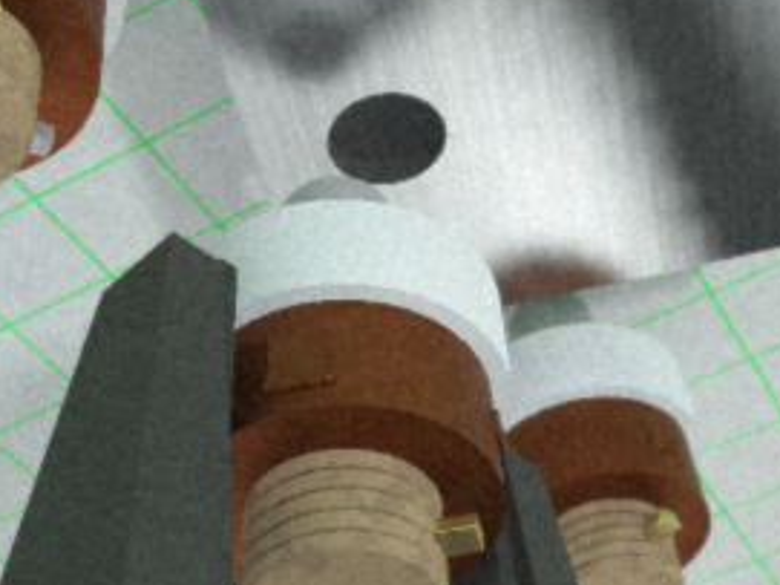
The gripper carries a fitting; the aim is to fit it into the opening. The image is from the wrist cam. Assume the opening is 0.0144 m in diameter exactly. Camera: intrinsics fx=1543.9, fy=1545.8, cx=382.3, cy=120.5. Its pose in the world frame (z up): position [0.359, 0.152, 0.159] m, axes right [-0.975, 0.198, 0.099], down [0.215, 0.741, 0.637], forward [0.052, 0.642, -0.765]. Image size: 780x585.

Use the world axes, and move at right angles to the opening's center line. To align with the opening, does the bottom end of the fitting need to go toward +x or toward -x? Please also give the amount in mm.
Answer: -x, 7 mm

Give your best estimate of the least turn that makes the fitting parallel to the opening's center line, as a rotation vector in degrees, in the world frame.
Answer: [-3, -3, 0]

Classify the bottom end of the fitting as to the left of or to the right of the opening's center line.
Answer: Left

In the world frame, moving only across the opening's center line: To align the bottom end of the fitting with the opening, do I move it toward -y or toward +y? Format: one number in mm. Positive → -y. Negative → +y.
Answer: -4

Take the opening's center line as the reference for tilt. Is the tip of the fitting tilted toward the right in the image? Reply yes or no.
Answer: yes

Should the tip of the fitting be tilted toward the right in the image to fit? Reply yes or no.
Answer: no

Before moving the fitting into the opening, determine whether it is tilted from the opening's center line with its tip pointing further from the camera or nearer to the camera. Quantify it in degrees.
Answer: Further, 2°

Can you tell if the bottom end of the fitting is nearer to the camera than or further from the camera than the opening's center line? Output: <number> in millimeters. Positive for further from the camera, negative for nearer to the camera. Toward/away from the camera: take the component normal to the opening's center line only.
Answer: -3

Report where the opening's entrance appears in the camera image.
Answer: (386, 139)

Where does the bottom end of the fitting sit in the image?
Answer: (335, 218)

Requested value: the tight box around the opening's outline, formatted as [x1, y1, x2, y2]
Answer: [326, 92, 447, 184]

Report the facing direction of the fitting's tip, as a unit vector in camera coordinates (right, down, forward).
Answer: [-0.04, -0.61, 0.79]

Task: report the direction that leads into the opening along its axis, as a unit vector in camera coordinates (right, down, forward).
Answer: [-0.10, -0.64, 0.76]

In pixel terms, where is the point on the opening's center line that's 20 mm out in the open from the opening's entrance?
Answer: (405, 258)

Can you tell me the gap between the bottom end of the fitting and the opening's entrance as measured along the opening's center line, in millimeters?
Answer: 16 mm

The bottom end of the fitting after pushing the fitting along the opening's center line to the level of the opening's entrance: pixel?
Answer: (325, 127)

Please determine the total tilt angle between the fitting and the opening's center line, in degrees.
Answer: 4°
